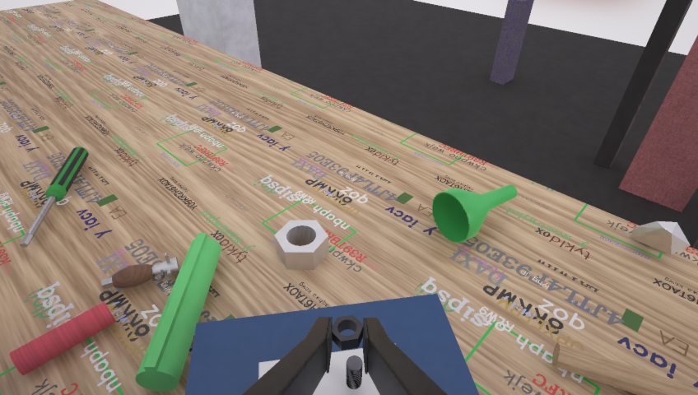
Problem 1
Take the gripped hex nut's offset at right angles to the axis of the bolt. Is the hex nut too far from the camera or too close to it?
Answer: Too far from the camera, by 1.1 mm.
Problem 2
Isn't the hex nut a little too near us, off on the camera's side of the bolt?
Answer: No
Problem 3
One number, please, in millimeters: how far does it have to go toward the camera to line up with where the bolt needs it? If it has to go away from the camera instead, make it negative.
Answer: +1.1 mm
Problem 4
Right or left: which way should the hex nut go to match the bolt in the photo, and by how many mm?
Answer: Right, 2.5 mm
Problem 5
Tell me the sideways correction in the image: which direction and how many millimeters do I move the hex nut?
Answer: Right, 2.5 mm
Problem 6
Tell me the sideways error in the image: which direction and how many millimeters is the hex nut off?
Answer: Left, 2.5 mm
